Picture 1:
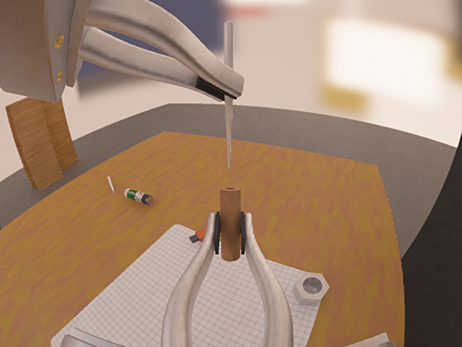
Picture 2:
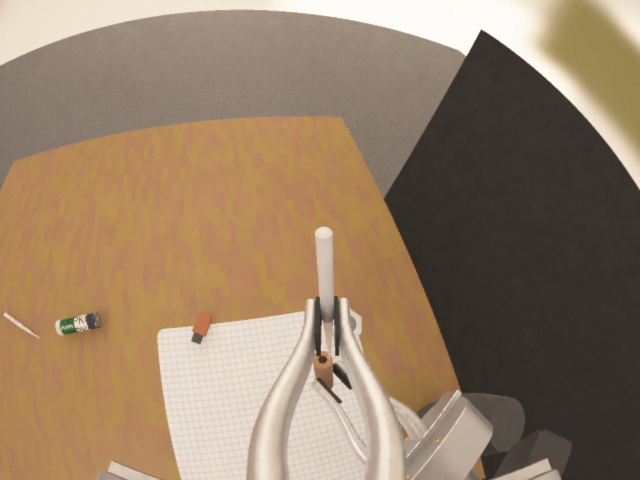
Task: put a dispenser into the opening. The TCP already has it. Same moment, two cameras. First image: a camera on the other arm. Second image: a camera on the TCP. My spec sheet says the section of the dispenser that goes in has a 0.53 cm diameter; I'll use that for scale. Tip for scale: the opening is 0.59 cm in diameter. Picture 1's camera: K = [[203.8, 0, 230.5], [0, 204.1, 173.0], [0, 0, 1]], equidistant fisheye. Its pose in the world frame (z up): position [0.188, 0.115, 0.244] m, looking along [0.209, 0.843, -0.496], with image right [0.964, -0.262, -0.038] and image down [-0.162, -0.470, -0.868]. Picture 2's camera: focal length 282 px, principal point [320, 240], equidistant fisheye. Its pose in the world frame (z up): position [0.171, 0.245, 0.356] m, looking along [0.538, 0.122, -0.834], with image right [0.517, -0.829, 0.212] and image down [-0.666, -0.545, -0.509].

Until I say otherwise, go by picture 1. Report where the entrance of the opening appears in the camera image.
[230, 188]
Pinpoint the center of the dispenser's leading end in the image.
[229, 168]
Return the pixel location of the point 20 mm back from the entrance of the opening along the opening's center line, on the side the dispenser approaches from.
[230, 157]
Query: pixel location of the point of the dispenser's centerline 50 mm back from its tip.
[228, 86]
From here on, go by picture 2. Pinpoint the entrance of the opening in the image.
[322, 359]
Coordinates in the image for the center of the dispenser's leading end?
[329, 357]
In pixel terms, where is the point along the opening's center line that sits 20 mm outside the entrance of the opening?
[321, 345]
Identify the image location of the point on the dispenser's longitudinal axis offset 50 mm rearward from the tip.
[327, 312]
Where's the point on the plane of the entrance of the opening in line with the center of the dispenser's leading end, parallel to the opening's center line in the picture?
[329, 366]
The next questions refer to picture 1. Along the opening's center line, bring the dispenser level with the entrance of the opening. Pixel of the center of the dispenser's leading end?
[229, 190]
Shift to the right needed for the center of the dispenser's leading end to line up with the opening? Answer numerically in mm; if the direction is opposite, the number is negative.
+0.5
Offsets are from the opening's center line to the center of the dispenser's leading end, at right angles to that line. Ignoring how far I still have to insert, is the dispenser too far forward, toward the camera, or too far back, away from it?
It's too far forward.
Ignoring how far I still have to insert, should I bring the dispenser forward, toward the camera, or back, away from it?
I should bring it back.
